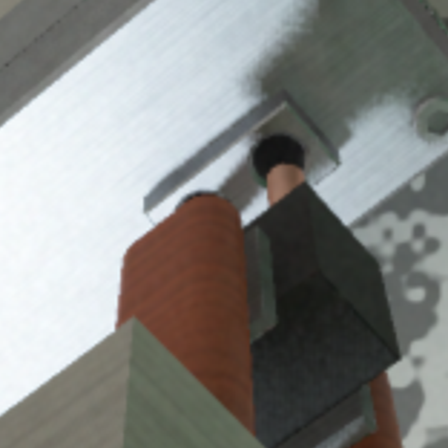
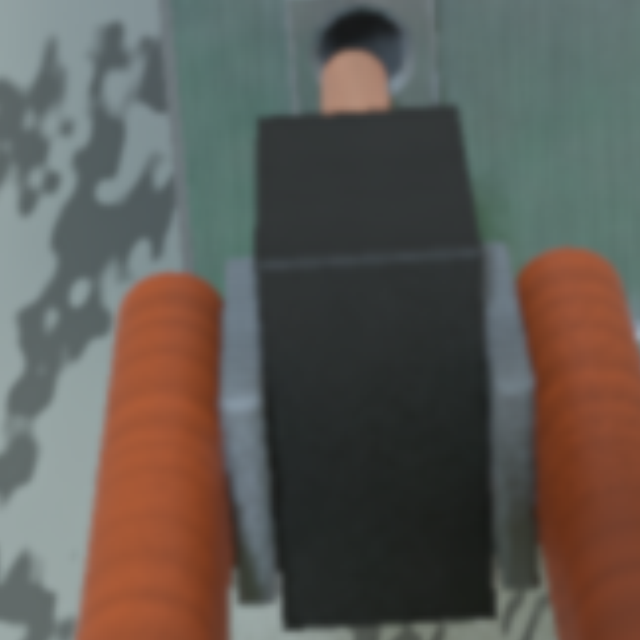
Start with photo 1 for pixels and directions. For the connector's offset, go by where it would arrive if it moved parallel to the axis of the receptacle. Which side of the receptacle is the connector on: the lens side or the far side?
the far side
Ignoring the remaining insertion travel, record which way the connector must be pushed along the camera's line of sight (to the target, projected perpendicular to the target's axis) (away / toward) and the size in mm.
Toward, 0.6 mm
